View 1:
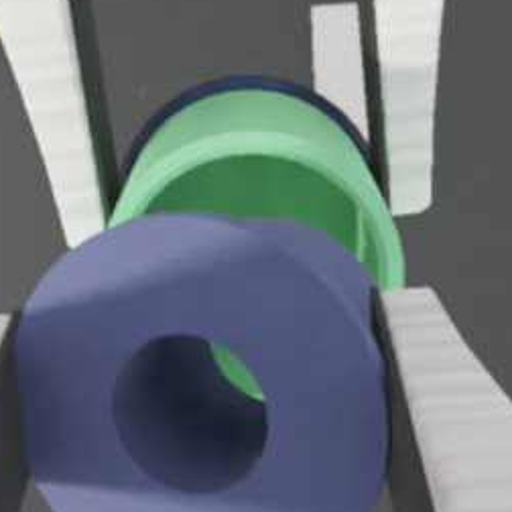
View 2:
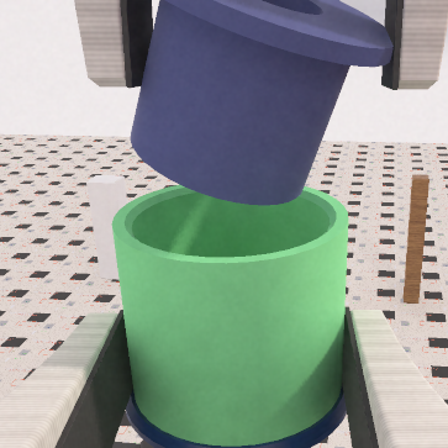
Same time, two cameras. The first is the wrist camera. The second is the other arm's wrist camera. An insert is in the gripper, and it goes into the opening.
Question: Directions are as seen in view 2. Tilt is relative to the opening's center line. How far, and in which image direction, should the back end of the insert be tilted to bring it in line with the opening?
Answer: 18° to the left

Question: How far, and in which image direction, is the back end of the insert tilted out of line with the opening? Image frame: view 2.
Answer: 18° to the right

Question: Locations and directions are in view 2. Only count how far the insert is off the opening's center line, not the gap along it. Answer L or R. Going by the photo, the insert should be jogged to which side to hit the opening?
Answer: R

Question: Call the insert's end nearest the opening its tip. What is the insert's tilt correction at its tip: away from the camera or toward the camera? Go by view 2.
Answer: The tip needs 8° toward the camera.

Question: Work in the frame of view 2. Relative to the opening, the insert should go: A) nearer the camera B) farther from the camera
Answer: A

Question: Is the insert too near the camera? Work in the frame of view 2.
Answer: No
